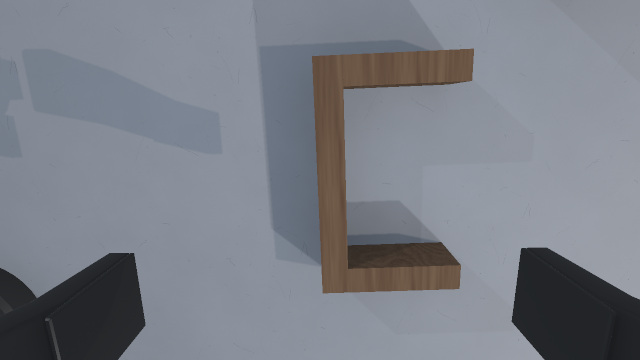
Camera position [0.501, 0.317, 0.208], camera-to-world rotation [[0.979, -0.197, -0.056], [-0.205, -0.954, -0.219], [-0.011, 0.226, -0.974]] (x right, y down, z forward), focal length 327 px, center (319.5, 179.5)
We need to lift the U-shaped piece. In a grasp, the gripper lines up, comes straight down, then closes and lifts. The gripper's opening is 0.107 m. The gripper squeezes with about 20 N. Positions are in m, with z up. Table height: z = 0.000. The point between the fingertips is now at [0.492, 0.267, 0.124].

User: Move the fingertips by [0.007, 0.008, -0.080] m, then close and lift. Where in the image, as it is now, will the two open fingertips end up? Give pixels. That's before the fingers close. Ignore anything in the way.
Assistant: [232, 188] and [438, 184]

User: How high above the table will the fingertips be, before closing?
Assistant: 0.044 m

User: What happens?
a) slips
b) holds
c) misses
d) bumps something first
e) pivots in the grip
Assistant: c

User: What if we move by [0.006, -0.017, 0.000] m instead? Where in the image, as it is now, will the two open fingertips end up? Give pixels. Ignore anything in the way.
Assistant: [178, 335] and [540, 331]

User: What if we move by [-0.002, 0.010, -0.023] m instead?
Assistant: [161, 230] and [467, 225]

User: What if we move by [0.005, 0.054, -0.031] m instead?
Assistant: [151, 97] and [465, 91]
